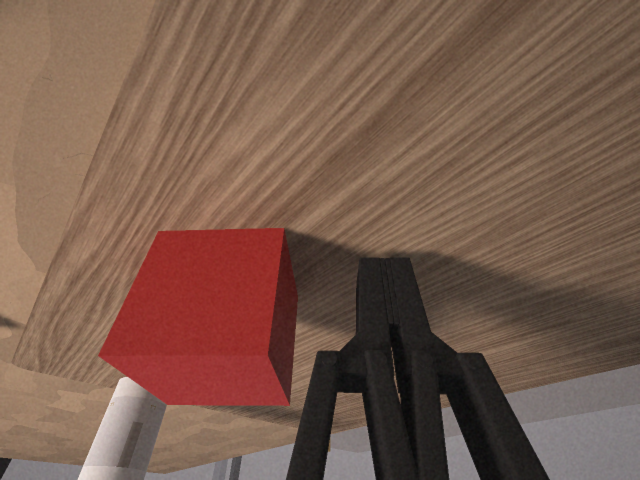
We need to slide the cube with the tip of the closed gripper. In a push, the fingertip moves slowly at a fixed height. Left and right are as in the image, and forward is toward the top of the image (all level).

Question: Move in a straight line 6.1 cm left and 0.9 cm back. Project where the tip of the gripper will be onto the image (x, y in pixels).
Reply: (240, 281)

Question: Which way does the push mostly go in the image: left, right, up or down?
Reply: left

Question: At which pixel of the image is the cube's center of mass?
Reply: (224, 318)

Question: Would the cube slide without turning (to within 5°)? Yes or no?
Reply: Yes

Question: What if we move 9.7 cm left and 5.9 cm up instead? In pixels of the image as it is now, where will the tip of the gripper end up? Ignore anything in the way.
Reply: (79, 427)

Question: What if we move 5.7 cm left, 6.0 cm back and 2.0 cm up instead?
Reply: (259, 369)
